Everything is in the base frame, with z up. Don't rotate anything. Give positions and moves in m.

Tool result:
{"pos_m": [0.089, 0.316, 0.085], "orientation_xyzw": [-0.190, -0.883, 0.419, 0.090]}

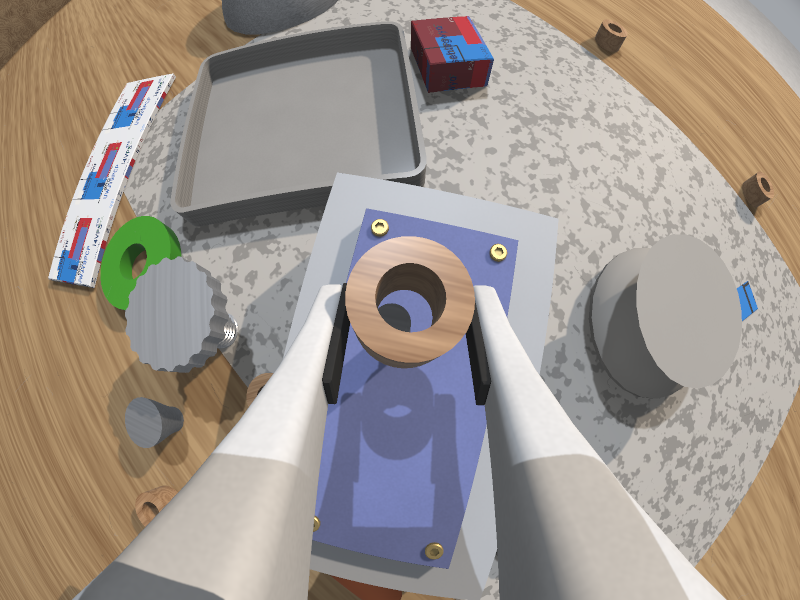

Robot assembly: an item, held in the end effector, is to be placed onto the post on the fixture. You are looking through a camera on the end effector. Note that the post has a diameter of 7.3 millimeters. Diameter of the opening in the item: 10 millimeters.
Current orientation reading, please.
[-0.190, -0.883, 0.419, 0.090]

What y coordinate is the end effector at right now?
0.316 m
